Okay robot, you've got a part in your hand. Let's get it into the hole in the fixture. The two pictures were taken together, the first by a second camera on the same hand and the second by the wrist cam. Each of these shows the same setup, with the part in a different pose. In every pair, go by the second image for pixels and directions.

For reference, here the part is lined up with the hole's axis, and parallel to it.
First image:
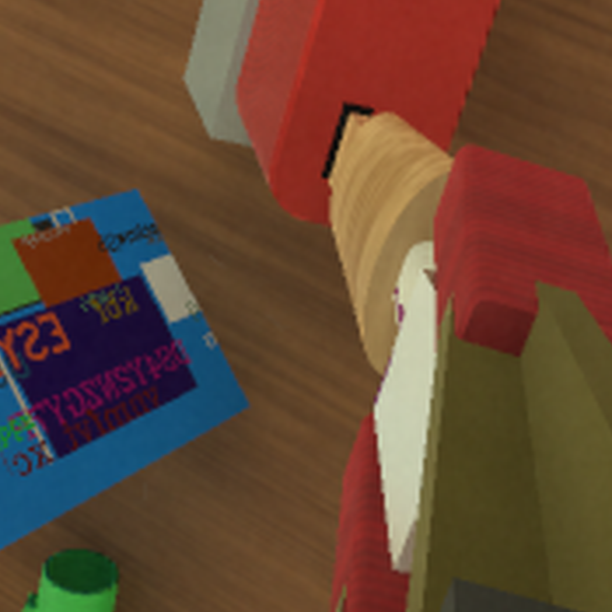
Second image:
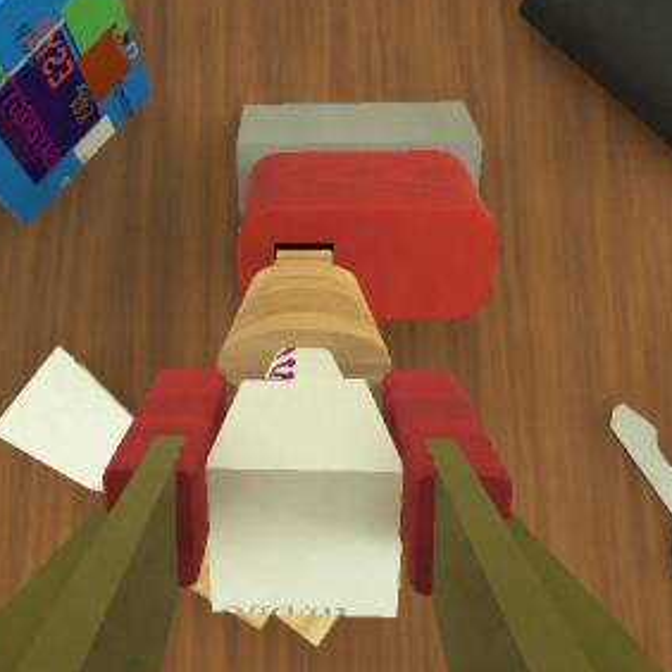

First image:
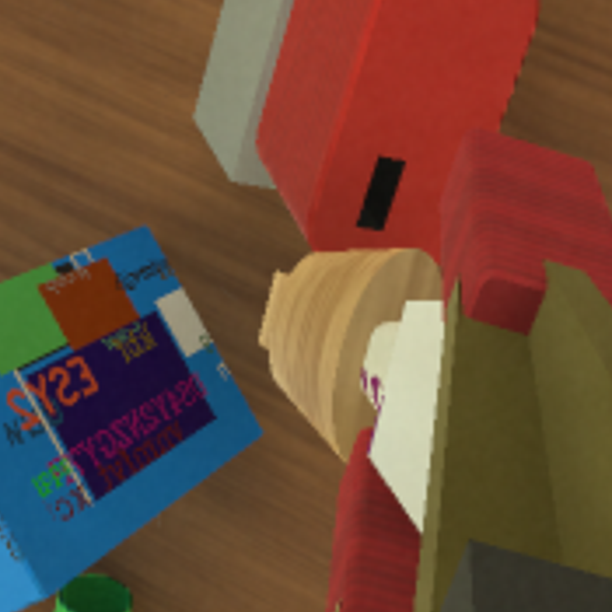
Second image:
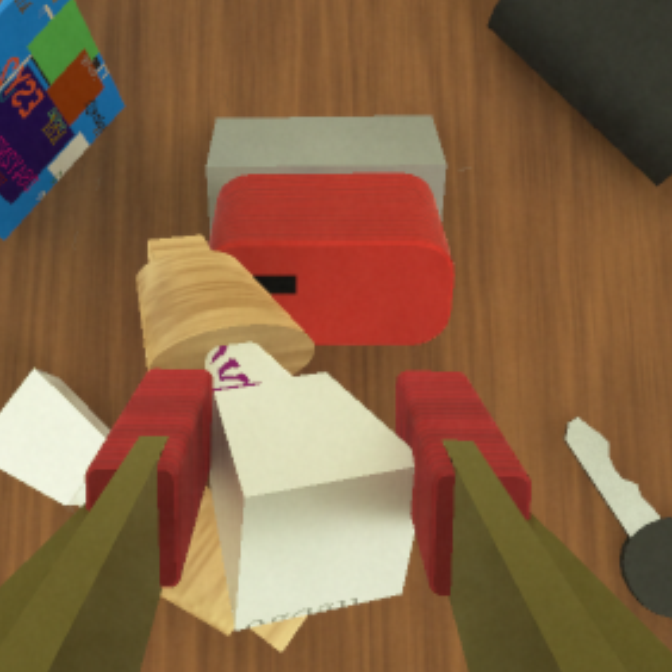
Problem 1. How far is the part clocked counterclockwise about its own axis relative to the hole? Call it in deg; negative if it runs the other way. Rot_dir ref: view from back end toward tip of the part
-5
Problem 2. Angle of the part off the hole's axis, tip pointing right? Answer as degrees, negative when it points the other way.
-20
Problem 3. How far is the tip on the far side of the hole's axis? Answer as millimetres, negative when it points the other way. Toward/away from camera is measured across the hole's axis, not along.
-10
